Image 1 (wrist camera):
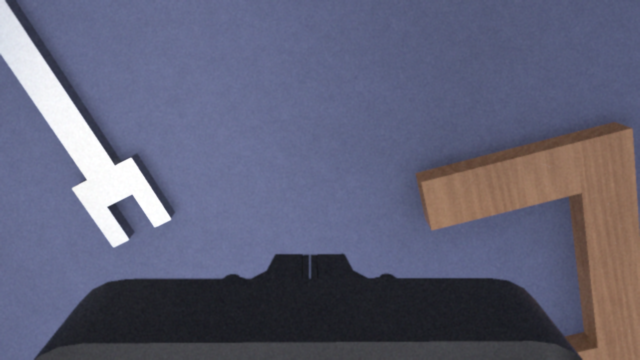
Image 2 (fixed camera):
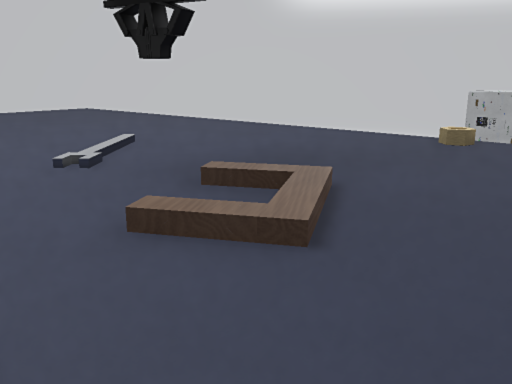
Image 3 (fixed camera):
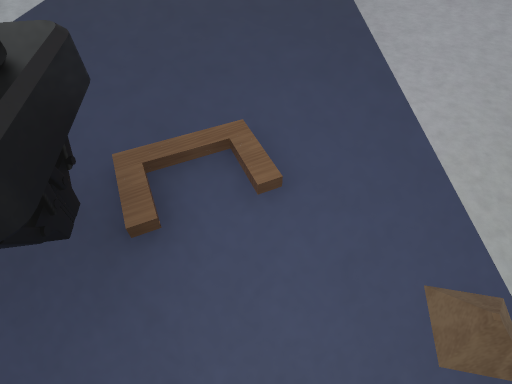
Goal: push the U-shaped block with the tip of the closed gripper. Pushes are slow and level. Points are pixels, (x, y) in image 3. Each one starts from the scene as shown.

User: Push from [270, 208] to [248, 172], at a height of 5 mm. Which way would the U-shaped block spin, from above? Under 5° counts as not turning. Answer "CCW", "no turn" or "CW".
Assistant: CCW

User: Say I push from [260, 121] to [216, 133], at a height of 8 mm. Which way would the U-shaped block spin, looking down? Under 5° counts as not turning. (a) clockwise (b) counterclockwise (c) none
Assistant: b

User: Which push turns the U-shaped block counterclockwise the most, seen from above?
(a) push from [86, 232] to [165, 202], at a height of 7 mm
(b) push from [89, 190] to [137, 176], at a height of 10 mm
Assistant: (a)

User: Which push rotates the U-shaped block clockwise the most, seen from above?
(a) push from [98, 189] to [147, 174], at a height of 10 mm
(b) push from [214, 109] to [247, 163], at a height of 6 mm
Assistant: (b)

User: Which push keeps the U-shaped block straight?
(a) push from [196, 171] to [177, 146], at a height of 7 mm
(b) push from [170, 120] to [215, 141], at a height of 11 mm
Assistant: (a)
